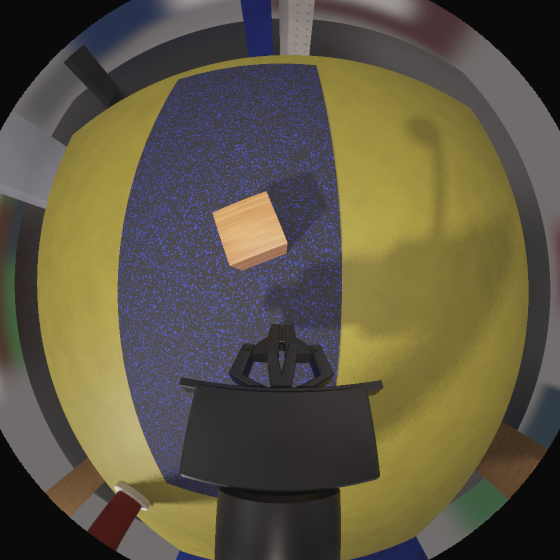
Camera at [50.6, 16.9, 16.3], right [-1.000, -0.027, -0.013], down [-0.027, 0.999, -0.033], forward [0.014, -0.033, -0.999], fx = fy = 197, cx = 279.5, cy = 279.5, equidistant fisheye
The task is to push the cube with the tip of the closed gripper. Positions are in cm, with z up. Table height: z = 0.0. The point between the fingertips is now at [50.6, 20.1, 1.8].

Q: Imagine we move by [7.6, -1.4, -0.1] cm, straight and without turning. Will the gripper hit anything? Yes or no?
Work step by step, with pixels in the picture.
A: Path of the gripper's tip: [282, 329] to [187, 305]
Height above the table: 1.8 cm to 1.8 cm
Nothing is in the way.
Answer: No
